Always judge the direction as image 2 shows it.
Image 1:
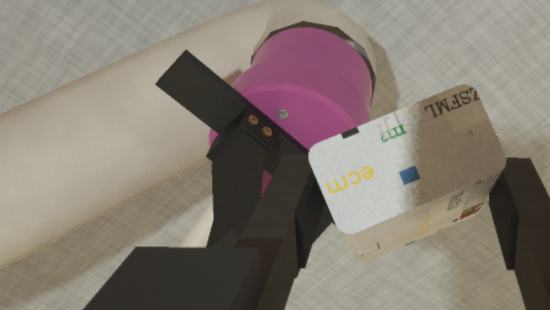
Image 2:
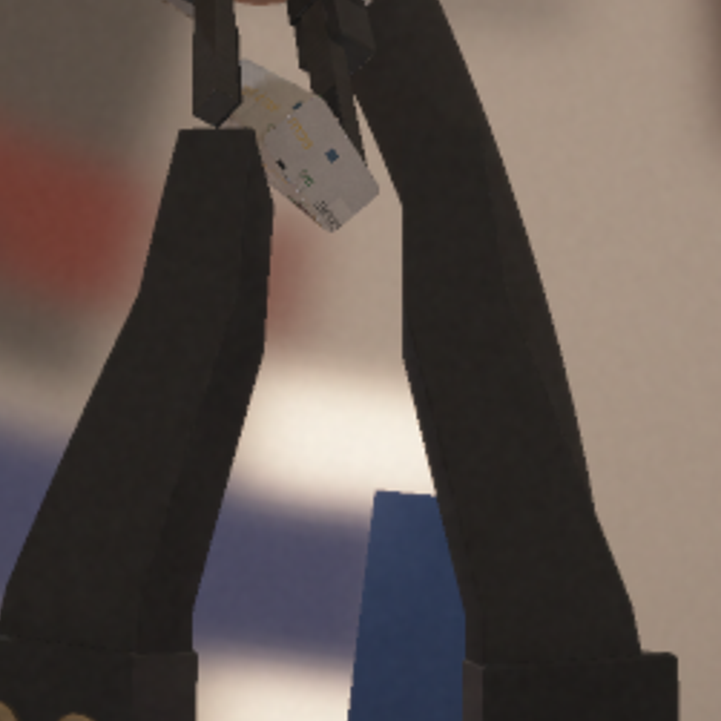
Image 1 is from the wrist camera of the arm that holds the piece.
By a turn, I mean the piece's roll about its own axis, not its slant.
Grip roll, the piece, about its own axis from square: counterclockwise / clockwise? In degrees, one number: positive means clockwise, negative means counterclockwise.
24

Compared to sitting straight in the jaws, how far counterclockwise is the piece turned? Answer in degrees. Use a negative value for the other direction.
-24
